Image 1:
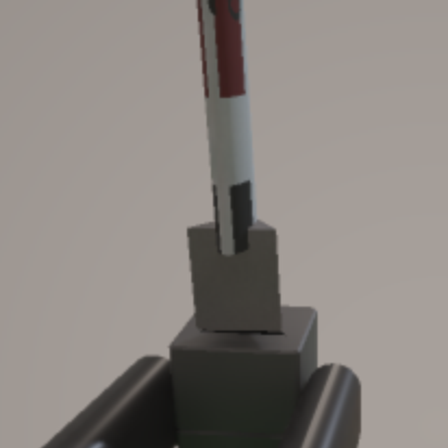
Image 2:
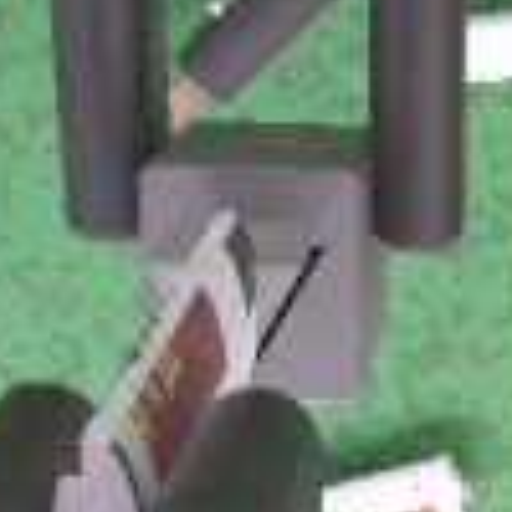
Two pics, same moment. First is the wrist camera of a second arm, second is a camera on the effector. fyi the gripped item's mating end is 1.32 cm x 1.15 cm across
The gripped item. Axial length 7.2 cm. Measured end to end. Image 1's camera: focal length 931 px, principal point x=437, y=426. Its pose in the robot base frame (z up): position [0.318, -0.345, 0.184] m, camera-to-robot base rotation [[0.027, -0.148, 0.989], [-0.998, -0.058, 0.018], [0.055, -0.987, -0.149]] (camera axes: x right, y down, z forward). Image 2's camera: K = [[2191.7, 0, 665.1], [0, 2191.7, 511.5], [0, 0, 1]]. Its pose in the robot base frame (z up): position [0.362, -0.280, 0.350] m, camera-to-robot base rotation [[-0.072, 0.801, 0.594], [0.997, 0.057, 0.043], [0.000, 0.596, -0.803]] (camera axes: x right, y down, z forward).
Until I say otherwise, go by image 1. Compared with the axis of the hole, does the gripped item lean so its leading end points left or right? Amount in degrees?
1 deg right
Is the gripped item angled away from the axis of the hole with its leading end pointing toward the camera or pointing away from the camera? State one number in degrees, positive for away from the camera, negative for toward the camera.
-1
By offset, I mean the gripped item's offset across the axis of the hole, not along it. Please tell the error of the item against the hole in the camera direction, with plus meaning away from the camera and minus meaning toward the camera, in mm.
-2.6 mm
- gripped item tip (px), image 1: x=244, y=323
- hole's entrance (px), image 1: x=247, y=325
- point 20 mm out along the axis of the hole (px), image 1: x=241, y=200
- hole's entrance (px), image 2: x=252, y=286
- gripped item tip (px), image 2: x=248, y=261
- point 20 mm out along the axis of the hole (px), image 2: x=214, y=344
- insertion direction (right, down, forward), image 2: [-0.02, -0.34, 0.94]
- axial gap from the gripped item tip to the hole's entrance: 1.2 mm
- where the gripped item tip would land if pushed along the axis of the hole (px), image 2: x=250, y=258
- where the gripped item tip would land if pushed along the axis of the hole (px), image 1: x=244, y=330
